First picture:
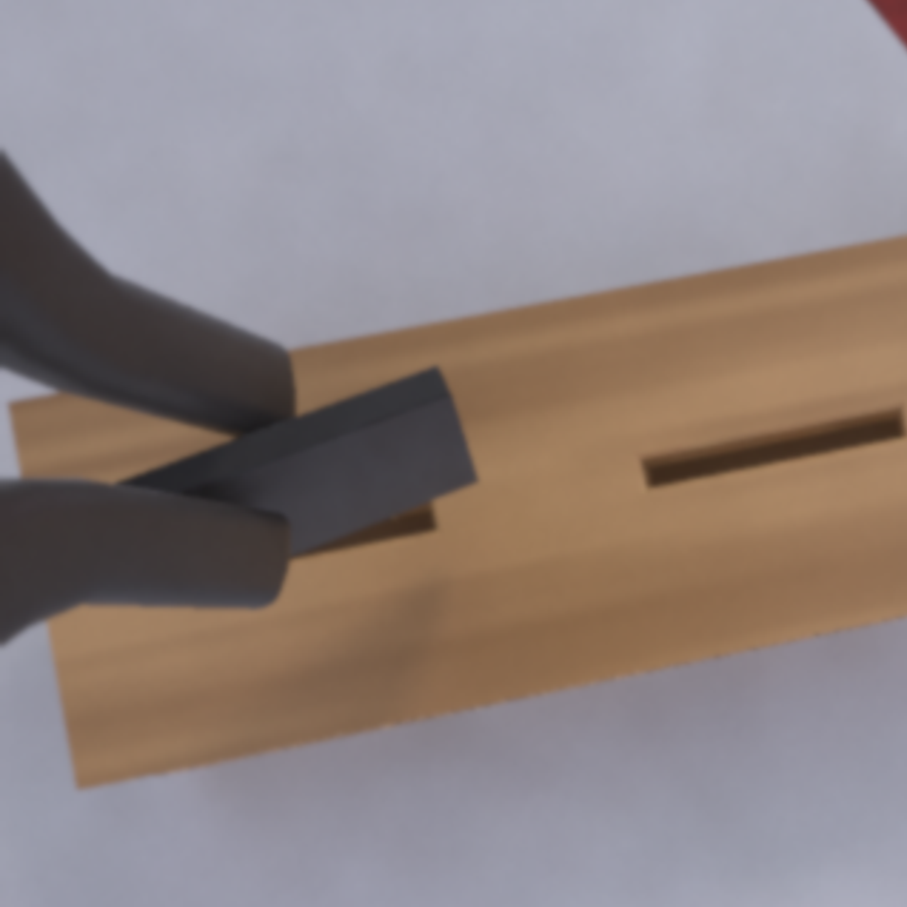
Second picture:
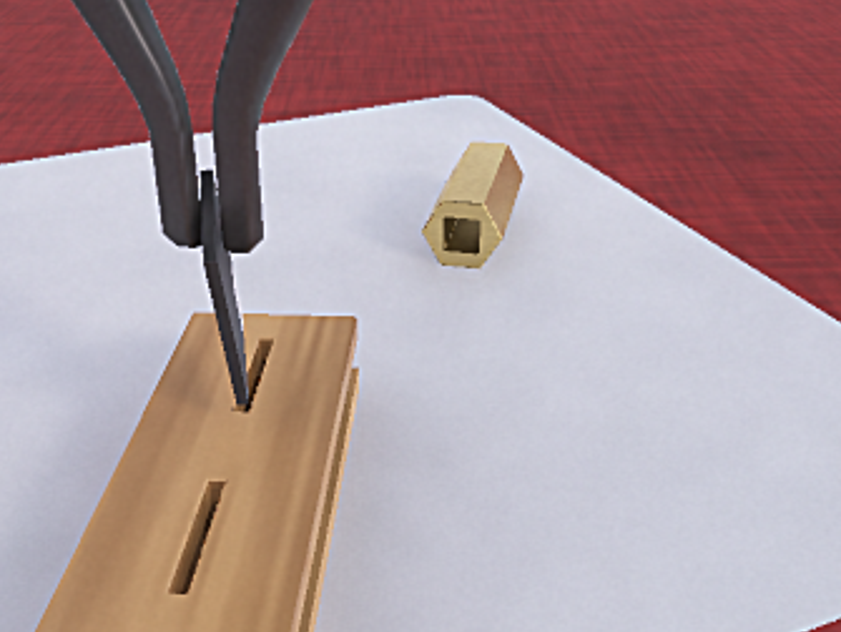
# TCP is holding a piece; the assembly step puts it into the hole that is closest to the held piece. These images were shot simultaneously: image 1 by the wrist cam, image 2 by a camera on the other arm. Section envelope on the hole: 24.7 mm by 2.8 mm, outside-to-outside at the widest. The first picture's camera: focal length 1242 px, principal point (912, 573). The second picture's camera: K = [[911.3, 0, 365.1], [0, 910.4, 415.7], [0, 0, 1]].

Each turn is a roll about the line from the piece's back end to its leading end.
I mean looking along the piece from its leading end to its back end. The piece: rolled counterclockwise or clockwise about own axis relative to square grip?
Clockwise

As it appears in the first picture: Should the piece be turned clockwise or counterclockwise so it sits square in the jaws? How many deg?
25.9° clockwise

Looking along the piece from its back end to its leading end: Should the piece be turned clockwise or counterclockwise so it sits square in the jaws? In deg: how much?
25.9° clockwise

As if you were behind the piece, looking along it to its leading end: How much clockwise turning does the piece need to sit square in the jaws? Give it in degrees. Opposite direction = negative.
25.9
